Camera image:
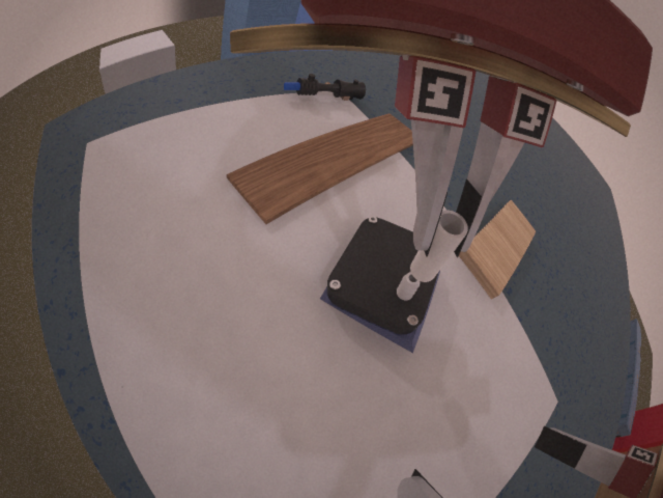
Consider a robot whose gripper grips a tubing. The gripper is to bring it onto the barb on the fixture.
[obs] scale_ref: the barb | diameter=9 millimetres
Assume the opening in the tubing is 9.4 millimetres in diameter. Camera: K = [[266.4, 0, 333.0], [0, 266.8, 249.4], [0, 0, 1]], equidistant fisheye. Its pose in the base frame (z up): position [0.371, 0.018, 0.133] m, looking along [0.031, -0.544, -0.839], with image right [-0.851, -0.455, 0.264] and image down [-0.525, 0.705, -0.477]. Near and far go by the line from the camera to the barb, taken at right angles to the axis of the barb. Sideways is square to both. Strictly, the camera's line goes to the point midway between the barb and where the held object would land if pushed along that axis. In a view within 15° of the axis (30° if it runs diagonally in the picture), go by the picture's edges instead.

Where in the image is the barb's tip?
(413, 278)
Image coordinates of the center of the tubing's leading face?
(423, 270)
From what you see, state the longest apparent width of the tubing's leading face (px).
27
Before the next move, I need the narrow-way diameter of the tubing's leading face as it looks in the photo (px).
22
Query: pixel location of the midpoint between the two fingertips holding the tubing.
(437, 246)
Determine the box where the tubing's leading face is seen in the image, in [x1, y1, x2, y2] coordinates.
[410, 258, 435, 282]
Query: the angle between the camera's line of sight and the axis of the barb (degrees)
36
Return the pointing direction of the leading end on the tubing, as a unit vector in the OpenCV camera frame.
[-0.02, 0.52, 0.85]
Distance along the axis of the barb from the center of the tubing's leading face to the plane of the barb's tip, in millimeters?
8 mm
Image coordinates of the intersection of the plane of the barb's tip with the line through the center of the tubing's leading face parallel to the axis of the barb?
(417, 278)
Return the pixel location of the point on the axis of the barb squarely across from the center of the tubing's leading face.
(418, 269)
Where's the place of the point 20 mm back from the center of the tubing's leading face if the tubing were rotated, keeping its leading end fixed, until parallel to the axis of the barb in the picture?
(438, 243)
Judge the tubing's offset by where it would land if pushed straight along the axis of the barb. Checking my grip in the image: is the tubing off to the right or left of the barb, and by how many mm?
Right, 2 mm
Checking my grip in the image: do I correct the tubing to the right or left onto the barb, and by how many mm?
Left, 2 mm
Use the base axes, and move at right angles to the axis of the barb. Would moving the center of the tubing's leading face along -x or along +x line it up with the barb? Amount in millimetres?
2 mm +x
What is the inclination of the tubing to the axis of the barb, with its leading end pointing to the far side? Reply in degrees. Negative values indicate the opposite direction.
5
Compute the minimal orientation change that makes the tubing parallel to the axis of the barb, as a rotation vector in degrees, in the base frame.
[5, 1, -1]
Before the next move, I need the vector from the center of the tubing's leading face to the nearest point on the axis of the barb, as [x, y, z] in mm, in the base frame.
[2.1, 0.7, -0.5]
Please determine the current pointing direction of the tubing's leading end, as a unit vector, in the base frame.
[-0.23, -0.08, -0.97]
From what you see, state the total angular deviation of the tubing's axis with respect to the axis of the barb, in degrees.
5
